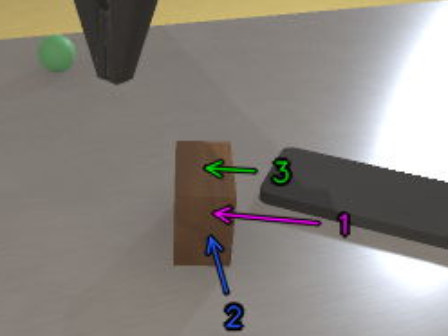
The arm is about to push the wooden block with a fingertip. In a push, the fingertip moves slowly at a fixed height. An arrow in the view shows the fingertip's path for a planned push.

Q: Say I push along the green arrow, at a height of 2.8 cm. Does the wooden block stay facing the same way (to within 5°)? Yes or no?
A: No

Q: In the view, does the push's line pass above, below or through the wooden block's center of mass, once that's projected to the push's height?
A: Above it

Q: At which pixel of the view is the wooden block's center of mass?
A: (202, 201)

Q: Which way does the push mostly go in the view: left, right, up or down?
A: left

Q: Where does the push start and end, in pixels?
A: From (254, 171) to (206, 168)
